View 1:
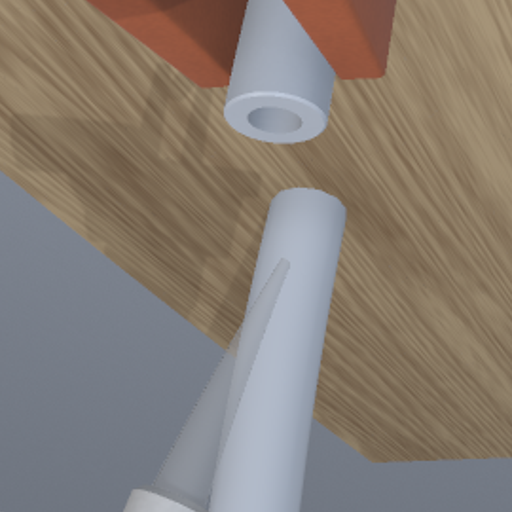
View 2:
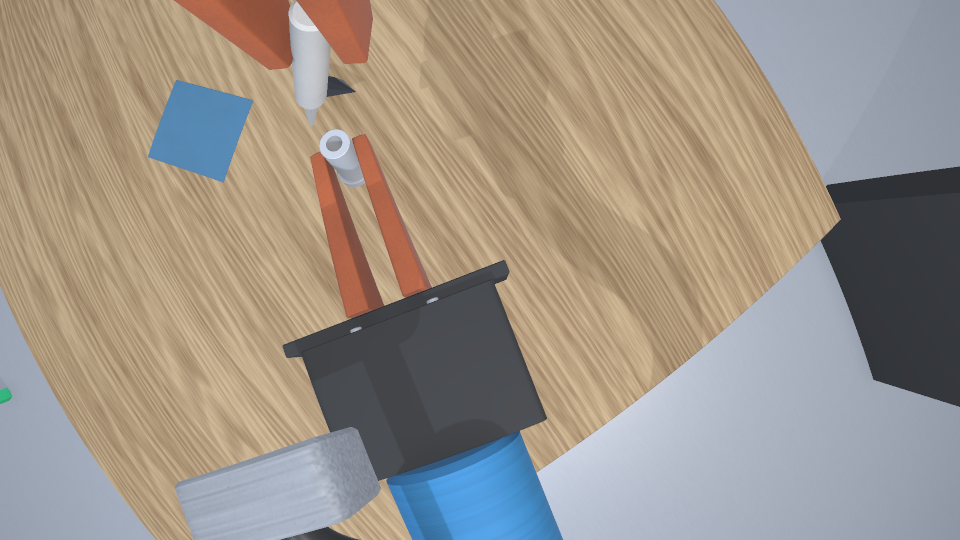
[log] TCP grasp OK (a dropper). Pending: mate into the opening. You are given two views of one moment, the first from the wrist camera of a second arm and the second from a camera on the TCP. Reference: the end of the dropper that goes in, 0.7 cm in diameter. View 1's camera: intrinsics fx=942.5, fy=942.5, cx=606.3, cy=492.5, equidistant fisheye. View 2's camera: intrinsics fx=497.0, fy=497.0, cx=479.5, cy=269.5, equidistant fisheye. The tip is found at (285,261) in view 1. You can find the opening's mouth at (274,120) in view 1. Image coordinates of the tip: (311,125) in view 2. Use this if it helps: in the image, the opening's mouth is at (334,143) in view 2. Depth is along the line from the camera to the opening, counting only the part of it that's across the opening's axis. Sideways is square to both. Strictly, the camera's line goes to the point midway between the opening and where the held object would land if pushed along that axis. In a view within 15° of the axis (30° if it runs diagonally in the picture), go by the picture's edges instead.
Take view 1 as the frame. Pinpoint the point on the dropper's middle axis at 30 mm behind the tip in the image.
(188,473)

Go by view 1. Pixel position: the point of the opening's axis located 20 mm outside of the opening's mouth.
(252,258)

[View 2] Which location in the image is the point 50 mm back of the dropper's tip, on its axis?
(310,76)

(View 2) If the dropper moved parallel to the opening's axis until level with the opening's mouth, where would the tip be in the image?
(324,142)

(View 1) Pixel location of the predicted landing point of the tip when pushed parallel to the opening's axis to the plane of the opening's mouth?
(305,127)

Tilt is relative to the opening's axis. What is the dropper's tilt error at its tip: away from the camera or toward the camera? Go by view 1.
The tip is off by 5° away from the camera.

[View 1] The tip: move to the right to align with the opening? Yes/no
no

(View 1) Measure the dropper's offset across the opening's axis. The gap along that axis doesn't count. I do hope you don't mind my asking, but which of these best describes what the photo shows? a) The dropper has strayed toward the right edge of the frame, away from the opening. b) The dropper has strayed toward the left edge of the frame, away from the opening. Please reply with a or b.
a

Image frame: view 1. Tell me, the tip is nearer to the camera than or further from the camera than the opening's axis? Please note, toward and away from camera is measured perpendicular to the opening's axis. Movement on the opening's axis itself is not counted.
further

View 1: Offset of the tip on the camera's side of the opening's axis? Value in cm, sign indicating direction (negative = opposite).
-0.1

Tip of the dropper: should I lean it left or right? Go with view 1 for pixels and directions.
Left.

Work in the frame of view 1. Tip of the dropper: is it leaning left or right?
Right.
